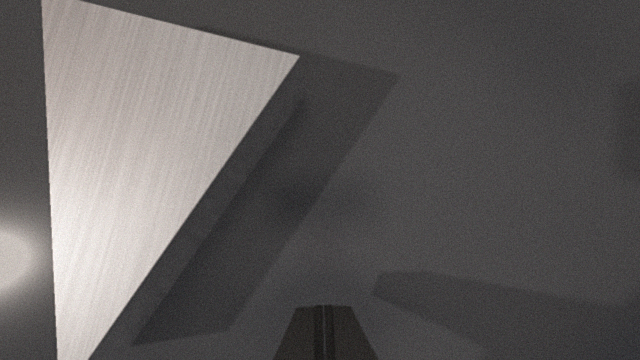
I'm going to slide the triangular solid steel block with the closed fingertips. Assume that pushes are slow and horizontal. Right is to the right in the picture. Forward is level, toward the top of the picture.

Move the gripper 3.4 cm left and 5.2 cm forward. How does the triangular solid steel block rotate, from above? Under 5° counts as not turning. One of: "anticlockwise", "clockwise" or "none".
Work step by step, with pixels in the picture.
The push goes from [323, 315] to [170, 73].
In the picture, it goes mostly up.
The center of mass is at [162, 152]. Projected to the push's height, it's at [151, 148].
The push's line passes right of the center of mass.
Pushing up, right of the center of mass, turns it counterclockwise.
Answer: anticlockwise

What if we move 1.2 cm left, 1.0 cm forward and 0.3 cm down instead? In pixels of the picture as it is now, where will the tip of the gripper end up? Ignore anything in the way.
[270, 265]
